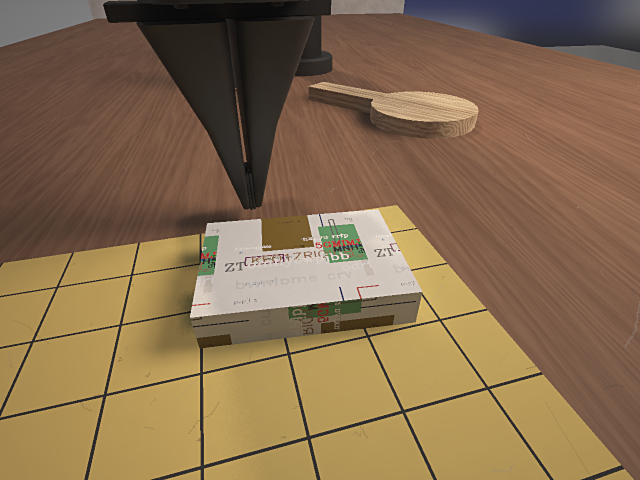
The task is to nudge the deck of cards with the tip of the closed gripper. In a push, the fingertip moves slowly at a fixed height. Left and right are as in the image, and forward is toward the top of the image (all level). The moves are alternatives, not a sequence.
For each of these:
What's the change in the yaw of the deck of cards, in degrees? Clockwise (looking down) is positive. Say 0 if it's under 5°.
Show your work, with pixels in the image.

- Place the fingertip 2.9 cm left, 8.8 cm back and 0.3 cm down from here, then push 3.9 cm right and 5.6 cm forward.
Center of mass: (302, 268)
Path: (131, 338) to (262, 243)
Looking along the push, its line passes 2.8 cm left of the center of mass.
Pushing on the left turns it clockwise.
Answer: 26

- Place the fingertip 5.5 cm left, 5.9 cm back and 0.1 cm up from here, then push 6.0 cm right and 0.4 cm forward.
Center of mass: (302, 268)
Path: (95, 274) to (243, 267)
The line of the push goes through the center of mass.
That leaves almost no lever to turn it.
Answer: 0
